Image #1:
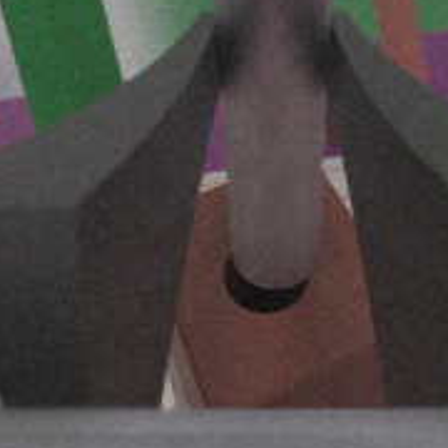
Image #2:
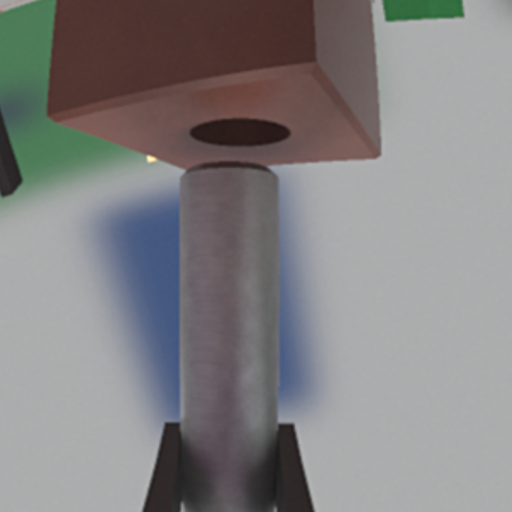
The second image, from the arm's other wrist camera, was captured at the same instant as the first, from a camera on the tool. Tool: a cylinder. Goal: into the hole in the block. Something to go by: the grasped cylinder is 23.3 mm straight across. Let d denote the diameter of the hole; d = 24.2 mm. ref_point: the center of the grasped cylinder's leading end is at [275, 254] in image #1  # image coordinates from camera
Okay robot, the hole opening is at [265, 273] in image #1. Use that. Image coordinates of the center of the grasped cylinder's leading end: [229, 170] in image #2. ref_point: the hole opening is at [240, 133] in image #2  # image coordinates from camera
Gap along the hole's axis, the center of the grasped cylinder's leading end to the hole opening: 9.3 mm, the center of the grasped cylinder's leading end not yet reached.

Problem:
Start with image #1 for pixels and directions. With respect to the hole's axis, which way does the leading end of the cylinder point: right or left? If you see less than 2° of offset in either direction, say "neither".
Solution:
neither
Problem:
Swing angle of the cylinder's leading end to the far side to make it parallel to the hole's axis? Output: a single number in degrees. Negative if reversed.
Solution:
1
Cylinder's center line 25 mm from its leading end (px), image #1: [274, 195]
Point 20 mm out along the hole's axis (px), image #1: [265, 229]
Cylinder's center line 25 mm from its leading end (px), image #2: [229, 275]
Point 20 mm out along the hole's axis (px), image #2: [240, 215]
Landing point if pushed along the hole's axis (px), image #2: [229, 133]
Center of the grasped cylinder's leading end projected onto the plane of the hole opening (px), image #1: [275, 274]
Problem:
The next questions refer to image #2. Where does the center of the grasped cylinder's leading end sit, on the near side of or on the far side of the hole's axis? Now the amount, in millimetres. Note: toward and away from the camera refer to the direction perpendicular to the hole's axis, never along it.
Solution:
0.4 mm to the near side
